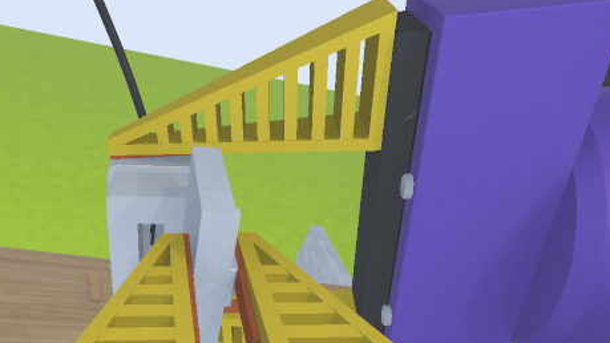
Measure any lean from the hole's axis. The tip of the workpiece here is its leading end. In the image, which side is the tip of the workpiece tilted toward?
Left
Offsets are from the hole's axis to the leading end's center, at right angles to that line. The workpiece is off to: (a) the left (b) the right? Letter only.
b
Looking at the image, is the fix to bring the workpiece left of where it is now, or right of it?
The fix is to bring it left.
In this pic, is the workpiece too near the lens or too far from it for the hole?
Too near
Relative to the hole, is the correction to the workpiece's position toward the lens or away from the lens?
Away from the lens
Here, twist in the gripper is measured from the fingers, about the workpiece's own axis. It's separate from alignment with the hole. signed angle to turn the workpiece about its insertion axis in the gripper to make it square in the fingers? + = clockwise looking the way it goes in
-4°
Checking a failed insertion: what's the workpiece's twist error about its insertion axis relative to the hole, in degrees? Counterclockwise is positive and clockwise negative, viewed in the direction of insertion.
-4°
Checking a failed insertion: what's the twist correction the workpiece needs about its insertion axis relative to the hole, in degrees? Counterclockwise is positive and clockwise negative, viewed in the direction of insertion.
4°
